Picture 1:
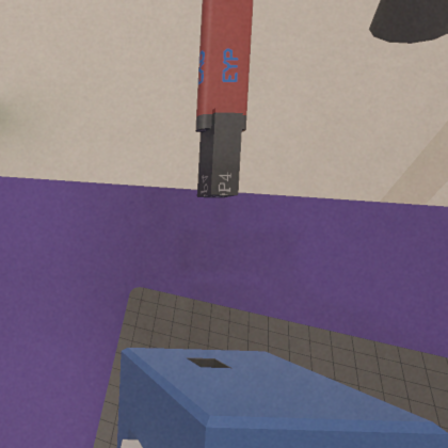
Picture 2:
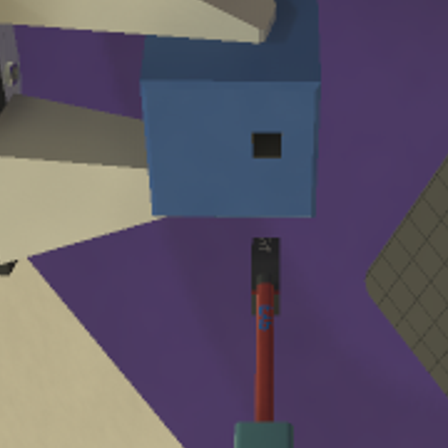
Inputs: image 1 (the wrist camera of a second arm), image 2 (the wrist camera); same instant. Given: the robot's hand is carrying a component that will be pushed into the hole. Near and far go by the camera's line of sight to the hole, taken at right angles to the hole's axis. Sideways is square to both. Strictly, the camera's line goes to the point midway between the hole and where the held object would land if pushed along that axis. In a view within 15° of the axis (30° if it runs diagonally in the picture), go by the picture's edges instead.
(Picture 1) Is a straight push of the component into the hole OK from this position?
Yes. It's lined up and straight, so guide it straight in.
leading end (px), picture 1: (216, 196)
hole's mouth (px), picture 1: (208, 362)
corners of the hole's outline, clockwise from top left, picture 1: (186, 357), (214, 358), (231, 368), (200, 367)
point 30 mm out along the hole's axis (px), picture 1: (217, 186)
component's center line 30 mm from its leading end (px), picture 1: (226, 13)
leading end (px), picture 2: (265, 248)
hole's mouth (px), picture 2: (266, 145)
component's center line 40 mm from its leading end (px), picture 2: (264, 429)
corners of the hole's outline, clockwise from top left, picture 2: (252, 132), (281, 133), (280, 157), (252, 157)
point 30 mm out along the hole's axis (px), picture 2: (265, 254)
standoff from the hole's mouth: 28 mm
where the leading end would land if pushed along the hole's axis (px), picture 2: (266, 145)
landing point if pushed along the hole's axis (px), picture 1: (208, 362)
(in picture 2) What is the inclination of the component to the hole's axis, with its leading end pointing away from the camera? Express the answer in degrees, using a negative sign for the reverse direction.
0
